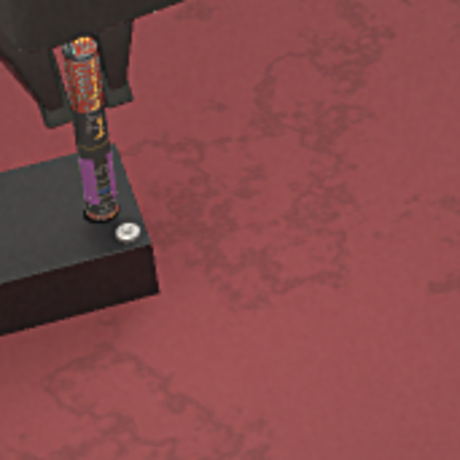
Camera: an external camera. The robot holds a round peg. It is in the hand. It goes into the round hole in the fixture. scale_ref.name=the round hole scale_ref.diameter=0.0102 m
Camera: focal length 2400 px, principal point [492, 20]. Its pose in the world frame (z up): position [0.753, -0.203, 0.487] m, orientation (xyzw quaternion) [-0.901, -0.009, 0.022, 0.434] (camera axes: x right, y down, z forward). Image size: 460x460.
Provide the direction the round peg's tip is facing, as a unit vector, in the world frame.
[-0.03, 0.00, -1.00]

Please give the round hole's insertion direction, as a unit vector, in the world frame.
[0.00, 0.00, -1.00]

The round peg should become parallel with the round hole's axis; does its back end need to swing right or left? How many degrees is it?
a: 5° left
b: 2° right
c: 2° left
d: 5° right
c

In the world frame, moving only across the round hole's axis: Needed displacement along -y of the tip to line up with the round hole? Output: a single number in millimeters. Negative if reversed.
-0.4

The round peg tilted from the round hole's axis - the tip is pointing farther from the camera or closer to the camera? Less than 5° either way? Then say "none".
none

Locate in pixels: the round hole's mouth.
[100, 210]

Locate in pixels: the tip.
[102, 208]

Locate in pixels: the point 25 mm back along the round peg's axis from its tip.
[92, 143]

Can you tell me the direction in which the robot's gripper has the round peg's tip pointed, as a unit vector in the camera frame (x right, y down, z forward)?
[0.00, 0.78, 0.62]

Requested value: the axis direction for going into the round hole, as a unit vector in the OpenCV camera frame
[0.03, 0.78, 0.62]

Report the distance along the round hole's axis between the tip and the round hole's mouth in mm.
1.2 mm

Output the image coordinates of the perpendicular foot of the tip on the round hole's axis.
[100, 207]

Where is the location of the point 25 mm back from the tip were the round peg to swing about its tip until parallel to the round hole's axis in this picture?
[90, 143]
